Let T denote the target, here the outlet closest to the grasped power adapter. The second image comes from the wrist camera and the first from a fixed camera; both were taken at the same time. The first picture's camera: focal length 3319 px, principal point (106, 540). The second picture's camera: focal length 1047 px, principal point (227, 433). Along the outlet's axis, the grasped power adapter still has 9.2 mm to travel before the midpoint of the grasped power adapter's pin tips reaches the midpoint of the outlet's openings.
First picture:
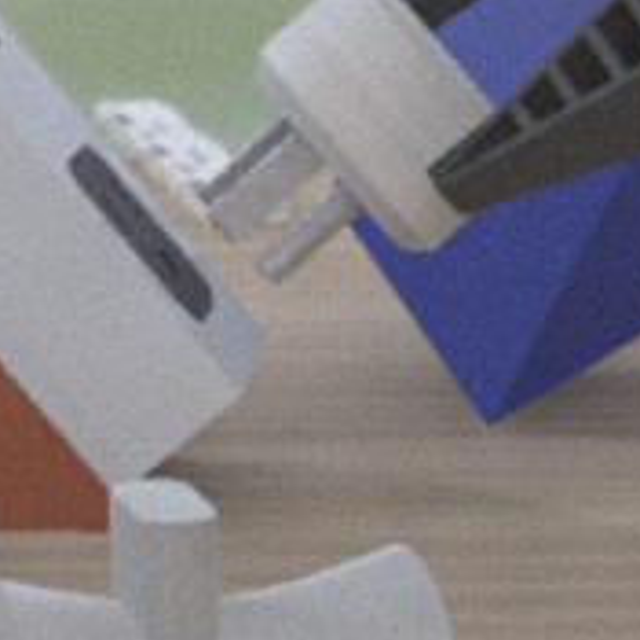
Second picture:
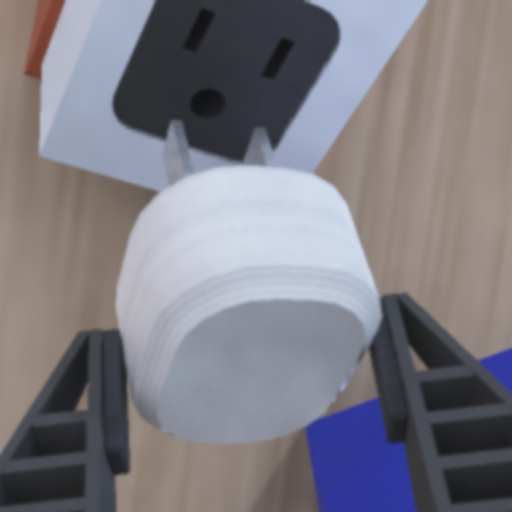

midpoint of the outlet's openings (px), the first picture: (143, 232)
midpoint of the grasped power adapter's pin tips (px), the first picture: (237, 245)
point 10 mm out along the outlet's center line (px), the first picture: (195, 188)
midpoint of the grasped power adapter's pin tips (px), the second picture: (204, 166)
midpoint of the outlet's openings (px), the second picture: (223, 73)
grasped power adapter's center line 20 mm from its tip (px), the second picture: (230, 264)
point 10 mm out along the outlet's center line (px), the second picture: (229, 116)
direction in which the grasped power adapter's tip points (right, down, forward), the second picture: [-0.19, -0.83, 0.53]
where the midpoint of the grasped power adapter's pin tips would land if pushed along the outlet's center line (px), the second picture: (200, 126)
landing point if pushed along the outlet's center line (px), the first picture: (189, 285)
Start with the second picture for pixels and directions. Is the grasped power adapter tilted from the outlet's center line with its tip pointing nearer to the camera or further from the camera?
nearer
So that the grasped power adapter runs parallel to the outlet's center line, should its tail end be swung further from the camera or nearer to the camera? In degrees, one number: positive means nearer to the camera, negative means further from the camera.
2.5
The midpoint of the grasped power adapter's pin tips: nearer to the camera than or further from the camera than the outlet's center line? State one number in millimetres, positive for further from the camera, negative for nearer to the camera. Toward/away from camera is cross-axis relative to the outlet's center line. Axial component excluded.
9.2
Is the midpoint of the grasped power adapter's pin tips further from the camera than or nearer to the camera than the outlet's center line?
further
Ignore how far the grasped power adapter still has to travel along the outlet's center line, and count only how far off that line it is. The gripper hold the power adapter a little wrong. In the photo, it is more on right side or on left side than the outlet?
Left side
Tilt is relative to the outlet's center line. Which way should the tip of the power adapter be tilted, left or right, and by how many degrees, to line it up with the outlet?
Right, 6.1 degrees
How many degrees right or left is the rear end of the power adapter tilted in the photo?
6.1° right.
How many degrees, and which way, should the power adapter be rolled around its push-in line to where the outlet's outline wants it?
10.3° clockwise.
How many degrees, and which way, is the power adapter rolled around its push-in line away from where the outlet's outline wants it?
10.3° counterclockwise.
